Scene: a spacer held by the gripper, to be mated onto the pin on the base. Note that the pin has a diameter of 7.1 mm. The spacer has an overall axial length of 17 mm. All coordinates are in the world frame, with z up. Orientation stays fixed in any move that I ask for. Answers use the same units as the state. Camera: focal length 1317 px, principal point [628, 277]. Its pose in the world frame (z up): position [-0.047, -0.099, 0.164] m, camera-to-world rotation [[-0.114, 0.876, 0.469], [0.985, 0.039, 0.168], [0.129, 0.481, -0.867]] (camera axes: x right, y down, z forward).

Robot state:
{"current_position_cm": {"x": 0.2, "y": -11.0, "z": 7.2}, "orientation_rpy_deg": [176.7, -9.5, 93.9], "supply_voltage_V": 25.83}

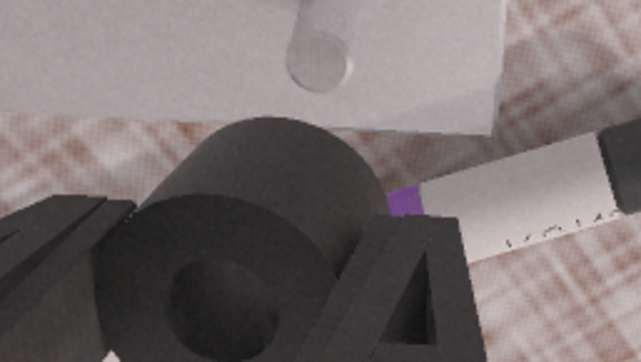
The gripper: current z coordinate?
7.2 cm
